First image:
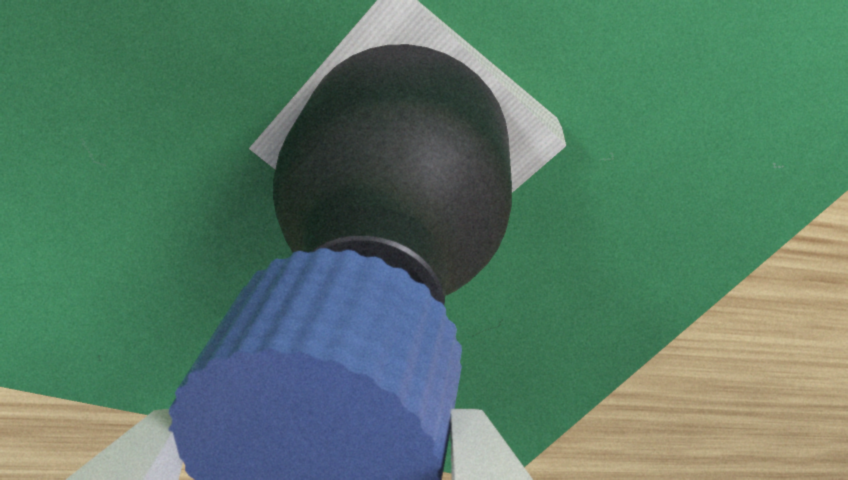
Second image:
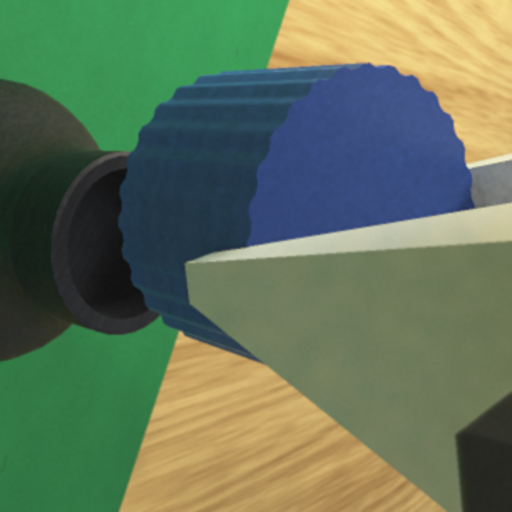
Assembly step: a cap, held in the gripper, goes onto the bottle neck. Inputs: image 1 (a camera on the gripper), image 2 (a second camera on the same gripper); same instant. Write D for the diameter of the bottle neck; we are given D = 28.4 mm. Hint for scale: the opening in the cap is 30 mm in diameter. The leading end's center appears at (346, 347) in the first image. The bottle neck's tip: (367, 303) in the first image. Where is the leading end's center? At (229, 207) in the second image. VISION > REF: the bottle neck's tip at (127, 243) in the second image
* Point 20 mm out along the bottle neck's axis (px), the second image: (228, 260)
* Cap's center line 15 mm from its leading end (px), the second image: (321, 220)

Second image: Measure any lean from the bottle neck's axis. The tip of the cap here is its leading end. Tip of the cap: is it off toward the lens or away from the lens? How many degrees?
Away from the lens, 5°

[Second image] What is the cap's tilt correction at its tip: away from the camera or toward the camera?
The tip needs 5° toward the camera.
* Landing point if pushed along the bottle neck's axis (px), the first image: (366, 269)

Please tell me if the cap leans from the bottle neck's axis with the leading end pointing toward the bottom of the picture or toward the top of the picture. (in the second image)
Up
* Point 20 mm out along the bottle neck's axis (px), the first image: (349, 378)

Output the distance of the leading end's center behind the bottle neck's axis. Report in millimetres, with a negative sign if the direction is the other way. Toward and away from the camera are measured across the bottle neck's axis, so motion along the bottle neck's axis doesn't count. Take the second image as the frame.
-2

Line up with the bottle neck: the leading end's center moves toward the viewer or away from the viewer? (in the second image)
Away
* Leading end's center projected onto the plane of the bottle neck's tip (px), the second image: (122, 196)
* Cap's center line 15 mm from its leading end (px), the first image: (317, 419)

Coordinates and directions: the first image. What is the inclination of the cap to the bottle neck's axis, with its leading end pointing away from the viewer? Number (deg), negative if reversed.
-1
